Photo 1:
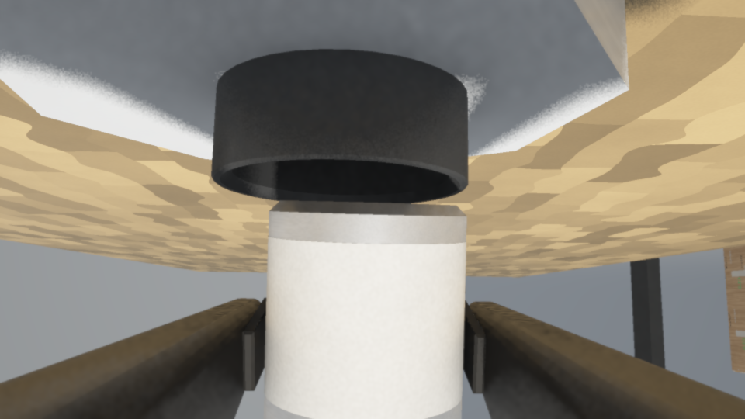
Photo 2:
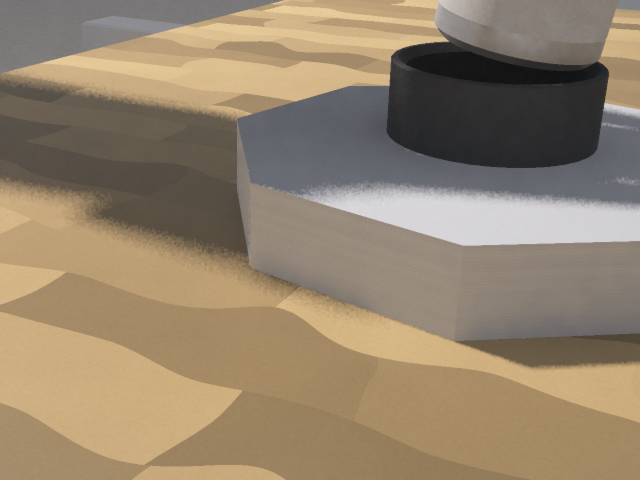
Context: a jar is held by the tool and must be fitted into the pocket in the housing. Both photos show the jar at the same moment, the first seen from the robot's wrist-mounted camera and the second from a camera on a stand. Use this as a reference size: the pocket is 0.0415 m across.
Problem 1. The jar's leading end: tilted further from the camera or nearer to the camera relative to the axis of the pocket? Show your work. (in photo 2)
If it were straight, the jar would be seen about 80° from end-on
It's seen about 77° from end-on
Its back end leans 80 - 77 = 3° nearer to the camera, so its leading end points further from the camera
=> Further
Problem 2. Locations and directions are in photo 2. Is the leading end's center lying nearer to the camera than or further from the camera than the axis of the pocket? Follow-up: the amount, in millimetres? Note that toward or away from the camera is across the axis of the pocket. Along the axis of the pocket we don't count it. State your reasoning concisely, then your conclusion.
Photo 2: leading end at (514, 46), pocket at (498, 61)
Photo 1: leading end at (368, 203), pocket at (341, 186)
Let g be the gap along the axis, d the offset away from photo 2's camera, and s the offset to the right in photo 2
s ≈ 3.2 mm
In photo 2 it looks 3.6 mm out along the axis: 0.98 g + 0.19 d = 3.6
In photo 1 it looks 5.4 mm across the axis (right is positive): 0.96 d + 0.28 s = 5.4
Solving: g = 2.8 mm, d = 4.7 mm
=> Further, 4.7 mm
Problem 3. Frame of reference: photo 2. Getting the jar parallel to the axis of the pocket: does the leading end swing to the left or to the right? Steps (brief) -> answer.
Leading end at (514, 46)
10 mm back along its center line: (525, 2)
If it were straight, that would be at (519, 1)
The difference has a component of 6.7 px to the right
At about 4.55 px/mm, that's 6.7 / 4.55 = 1.5 mm
Its back end leans asin(1.5 / 10) = 9° that way, so its leading end points to the left
=> Right
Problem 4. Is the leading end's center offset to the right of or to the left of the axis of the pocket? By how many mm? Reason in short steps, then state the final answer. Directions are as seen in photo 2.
Leading end at (514, 46), pocket at (498, 61)
Gap along the axis ≈ 2.8 mm
Pushed straight in, it lands at (512, 58)
Its miss has a component of 14.1 px to the right
Scale that way ≈ 4.46 px/mm
Offset = 14.1 / 4.46 = 3.2 mm
=> Right, 3.2 mm
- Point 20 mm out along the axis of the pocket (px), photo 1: (338, 291)
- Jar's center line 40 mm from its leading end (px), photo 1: (362, 407)
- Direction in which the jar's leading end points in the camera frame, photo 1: [0.03, -1.00, 0.00]
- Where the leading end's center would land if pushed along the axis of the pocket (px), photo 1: (368, 189)
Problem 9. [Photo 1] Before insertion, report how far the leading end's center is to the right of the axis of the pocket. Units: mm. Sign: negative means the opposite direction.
5.3
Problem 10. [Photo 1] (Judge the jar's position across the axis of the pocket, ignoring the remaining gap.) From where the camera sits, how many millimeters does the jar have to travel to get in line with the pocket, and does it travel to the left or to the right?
5.3 mm, to the left
